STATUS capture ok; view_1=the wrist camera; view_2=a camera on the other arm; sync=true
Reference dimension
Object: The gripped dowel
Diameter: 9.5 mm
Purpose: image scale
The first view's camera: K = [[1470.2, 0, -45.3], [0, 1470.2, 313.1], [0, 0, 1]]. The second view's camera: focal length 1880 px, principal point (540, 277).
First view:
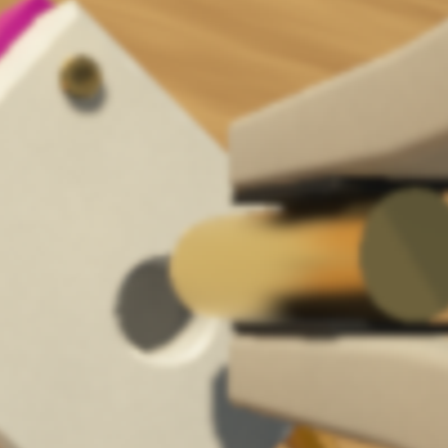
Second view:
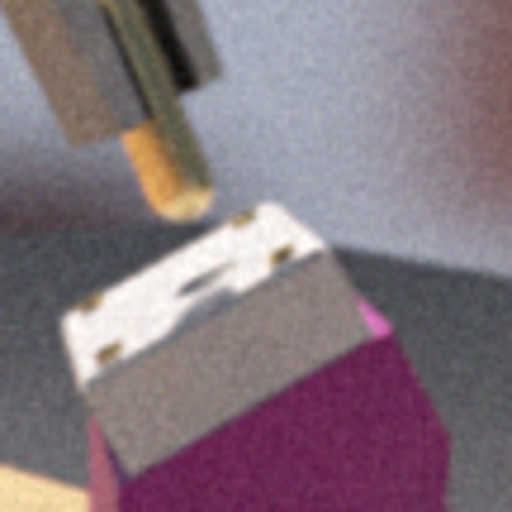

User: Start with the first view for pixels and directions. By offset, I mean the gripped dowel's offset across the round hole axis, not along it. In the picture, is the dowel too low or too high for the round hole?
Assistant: It's too high in the picture.
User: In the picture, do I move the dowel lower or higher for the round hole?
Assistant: Move it lower in the picture.
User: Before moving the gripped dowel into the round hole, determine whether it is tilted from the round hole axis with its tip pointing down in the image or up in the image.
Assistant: down
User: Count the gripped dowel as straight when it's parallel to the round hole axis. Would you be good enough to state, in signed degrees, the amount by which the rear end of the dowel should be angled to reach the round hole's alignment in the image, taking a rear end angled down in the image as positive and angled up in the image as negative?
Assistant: +4°
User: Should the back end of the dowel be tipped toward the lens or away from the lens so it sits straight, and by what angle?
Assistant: Toward the lens, 5°
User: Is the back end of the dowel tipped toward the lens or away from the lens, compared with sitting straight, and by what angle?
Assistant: Away from the lens, 5°
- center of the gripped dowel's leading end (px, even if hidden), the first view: (199, 269)
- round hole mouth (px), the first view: (166, 310)
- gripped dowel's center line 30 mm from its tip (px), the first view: (380, 257)
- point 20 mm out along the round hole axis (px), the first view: (244, 322)
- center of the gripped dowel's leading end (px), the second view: (193, 215)
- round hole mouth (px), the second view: (203, 280)
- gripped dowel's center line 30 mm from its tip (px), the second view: (107, 15)
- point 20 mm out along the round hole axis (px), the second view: (132, 155)
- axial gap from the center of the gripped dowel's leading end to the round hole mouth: 8.3 mm
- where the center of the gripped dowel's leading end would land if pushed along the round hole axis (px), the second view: (221, 265)
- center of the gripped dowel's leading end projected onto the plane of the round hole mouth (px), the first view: (169, 267)
